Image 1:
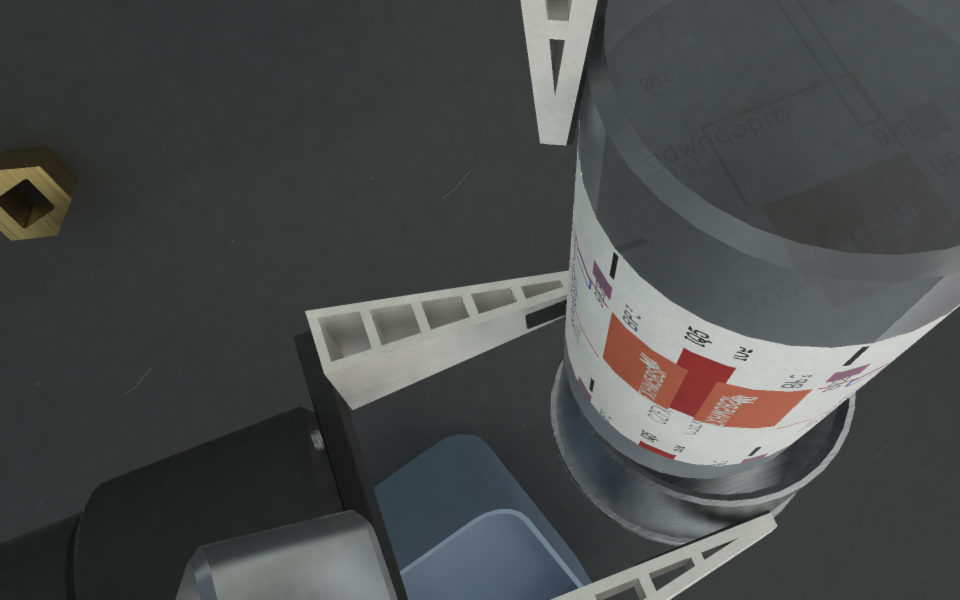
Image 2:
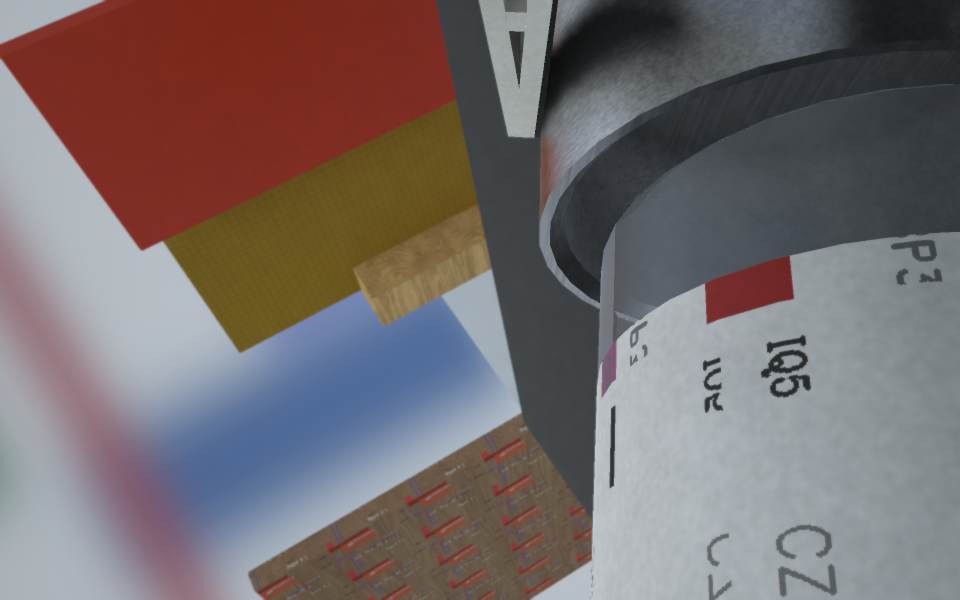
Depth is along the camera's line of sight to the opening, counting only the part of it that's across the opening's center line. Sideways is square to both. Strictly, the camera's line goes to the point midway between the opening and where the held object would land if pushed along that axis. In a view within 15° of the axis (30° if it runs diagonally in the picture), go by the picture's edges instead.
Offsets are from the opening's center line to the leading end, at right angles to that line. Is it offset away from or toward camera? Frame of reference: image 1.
Toward

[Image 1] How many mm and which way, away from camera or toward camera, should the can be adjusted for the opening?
3.3 mm away from the camera.

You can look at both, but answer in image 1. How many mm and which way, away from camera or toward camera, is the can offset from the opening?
3.3 mm toward the camera.

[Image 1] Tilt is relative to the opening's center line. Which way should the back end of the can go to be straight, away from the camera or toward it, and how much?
Away from the camera, 6.1 degrees.

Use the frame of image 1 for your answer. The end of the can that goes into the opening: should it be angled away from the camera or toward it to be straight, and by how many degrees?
Toward the camera, 6.1°

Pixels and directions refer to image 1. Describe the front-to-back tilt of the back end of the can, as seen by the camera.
Leaning toward the camera

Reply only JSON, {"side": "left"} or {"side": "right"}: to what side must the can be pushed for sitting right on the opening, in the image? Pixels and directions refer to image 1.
{"side": "right"}

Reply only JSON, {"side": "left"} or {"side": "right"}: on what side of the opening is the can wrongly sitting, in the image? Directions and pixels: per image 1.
{"side": "left"}
